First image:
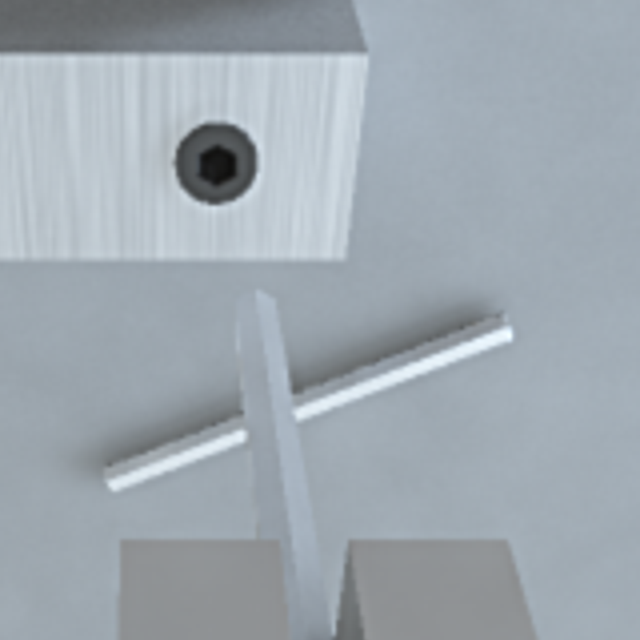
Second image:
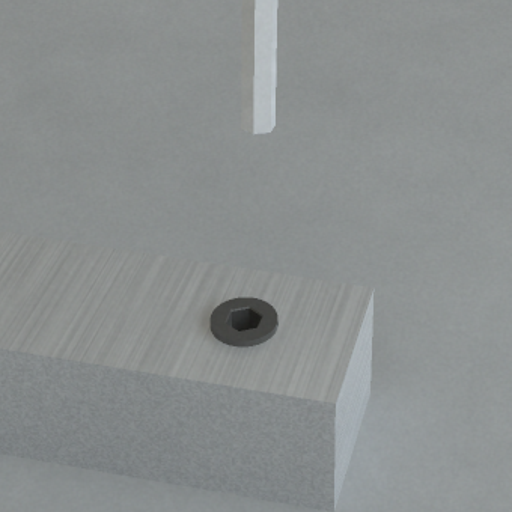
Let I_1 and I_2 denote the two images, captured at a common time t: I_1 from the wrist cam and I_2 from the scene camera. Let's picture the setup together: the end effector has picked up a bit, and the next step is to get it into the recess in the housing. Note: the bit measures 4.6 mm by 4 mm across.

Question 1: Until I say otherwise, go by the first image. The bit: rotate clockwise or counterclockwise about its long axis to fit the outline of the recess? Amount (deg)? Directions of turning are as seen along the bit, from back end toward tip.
0°
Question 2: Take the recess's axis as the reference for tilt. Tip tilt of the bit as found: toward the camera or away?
As found, the tip is tilted 8° away from the camera.
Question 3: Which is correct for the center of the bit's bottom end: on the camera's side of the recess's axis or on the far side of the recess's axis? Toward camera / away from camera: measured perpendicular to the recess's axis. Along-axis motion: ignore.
Camera's side
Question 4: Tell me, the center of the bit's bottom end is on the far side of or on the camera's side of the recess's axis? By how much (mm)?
Camera's side, 0.7 mm
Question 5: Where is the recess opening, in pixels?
x=216, y=166
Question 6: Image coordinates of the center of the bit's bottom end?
x=254, y=309
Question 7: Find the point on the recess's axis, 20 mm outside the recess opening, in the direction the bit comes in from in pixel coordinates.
x=223, y=253
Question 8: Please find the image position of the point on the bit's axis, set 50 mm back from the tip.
x=296, y=619
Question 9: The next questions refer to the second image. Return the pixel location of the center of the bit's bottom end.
x=258, y=128
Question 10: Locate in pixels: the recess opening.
x=244, y=318
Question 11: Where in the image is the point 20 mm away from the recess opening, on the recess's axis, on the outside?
x=240, y=207
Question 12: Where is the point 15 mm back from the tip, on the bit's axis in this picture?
x=259, y=22
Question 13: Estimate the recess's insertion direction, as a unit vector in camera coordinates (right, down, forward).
[-0.04, 0.82, 0.57]
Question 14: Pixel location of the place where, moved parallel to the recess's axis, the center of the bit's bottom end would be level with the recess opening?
x=262, y=317
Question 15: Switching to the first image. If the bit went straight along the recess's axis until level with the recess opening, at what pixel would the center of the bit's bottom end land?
x=238, y=158
